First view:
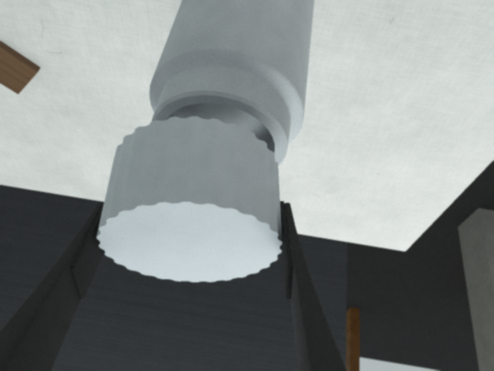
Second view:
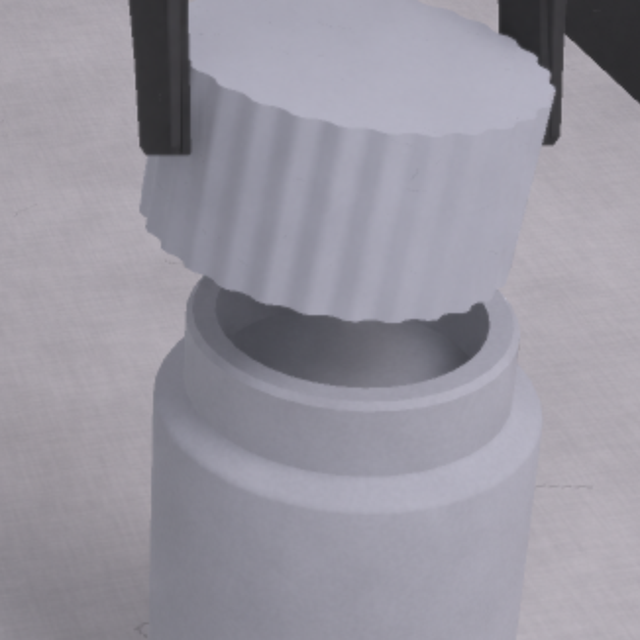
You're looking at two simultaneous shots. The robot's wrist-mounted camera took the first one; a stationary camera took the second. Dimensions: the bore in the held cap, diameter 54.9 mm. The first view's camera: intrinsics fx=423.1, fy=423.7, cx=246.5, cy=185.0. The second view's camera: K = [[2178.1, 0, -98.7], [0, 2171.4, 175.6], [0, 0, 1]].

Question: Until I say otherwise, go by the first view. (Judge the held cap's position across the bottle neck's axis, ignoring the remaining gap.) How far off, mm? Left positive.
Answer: 5.3 mm
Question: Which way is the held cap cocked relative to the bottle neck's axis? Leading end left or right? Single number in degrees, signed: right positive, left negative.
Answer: -8
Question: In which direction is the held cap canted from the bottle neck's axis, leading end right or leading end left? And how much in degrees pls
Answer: Left, 8 deg
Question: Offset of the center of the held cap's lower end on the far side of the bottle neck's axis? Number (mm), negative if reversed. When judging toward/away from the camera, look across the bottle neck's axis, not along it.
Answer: -0.8
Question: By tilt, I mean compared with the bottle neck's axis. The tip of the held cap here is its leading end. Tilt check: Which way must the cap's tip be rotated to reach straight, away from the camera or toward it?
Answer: The tip must be rotated 2° toward the camera.
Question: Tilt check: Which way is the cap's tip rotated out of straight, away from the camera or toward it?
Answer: The tip is rotated 2° away from the camera.
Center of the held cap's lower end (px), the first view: [197, 171]
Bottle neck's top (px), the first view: [218, 143]
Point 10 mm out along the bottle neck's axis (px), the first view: [214, 164]
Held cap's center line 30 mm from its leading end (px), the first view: [191, 246]
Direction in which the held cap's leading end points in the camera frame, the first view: [0.00, -0.83, 0.55]
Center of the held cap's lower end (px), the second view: [323, 229]
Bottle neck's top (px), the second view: [351, 312]
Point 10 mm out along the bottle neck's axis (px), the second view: [354, 260]
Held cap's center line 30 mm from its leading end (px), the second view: [358, 58]
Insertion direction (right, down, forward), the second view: [0.04, 0.88, 0.48]
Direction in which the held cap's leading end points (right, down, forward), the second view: [-0.10, 0.89, 0.44]
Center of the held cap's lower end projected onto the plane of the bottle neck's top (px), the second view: [318, 311]
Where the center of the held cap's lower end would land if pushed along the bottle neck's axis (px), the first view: [205, 139]
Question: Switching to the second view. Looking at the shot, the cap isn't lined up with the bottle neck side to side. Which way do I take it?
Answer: Right
